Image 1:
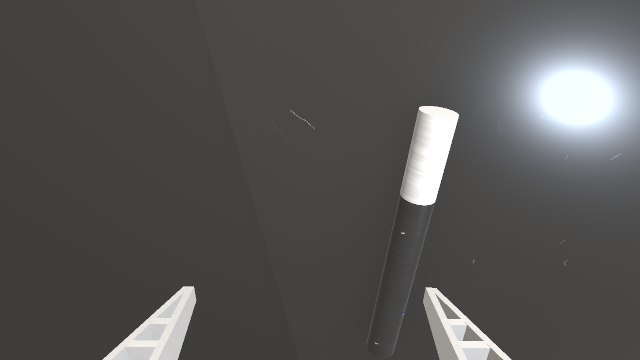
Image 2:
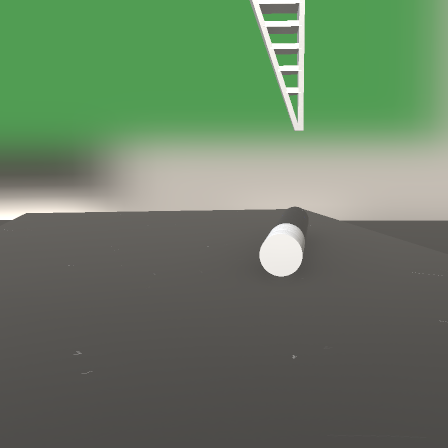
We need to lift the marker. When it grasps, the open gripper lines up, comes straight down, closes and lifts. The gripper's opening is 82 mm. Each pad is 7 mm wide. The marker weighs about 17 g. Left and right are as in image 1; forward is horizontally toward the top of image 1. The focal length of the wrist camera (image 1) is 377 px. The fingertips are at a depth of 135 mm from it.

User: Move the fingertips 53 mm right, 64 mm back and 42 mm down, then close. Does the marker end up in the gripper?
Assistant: No
